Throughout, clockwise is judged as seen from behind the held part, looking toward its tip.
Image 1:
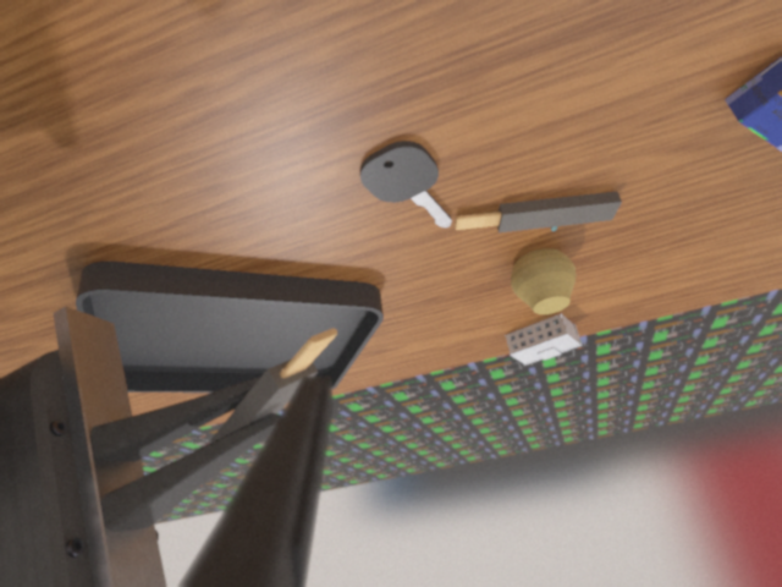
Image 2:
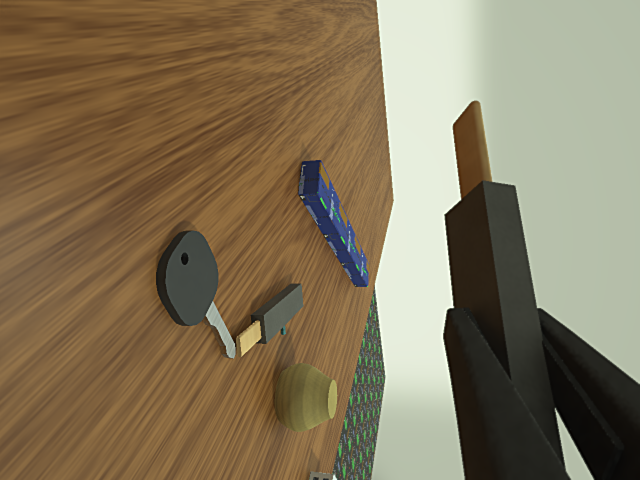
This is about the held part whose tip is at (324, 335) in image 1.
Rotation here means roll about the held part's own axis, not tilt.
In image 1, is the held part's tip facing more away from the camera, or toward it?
Toward

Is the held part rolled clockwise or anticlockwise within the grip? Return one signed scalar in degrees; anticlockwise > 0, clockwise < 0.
-13

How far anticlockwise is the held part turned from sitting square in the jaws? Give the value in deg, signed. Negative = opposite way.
-13
